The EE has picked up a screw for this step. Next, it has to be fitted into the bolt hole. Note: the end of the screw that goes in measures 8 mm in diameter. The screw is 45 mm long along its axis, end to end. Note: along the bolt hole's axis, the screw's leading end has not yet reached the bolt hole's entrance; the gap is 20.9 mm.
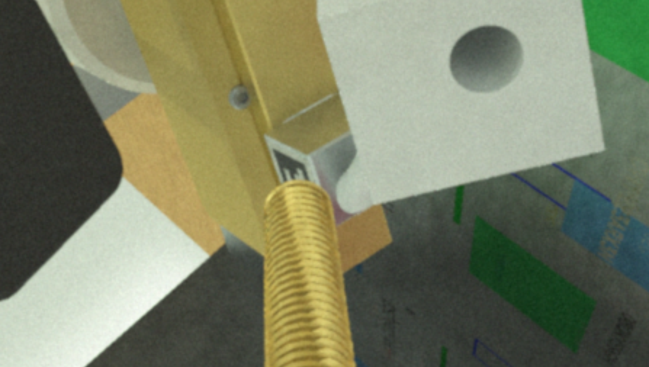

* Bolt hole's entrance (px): [486, 59]
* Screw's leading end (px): [298, 208]
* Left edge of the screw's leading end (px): [265, 214]
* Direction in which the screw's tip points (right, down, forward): [0.01, -0.49, 0.87]
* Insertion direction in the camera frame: [0.07, -0.49, 0.87]
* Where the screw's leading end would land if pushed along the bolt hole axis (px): [300, 125]
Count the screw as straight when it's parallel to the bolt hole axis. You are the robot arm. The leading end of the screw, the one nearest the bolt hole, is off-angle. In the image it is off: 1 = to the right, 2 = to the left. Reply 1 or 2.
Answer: 2
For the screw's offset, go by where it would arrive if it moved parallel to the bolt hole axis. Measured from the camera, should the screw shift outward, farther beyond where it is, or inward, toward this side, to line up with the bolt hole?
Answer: Inward
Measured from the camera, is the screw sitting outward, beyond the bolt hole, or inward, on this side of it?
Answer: Outward
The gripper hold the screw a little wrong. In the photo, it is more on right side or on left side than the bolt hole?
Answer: Left side
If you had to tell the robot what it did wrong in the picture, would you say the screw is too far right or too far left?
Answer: I'd say it's too far left.
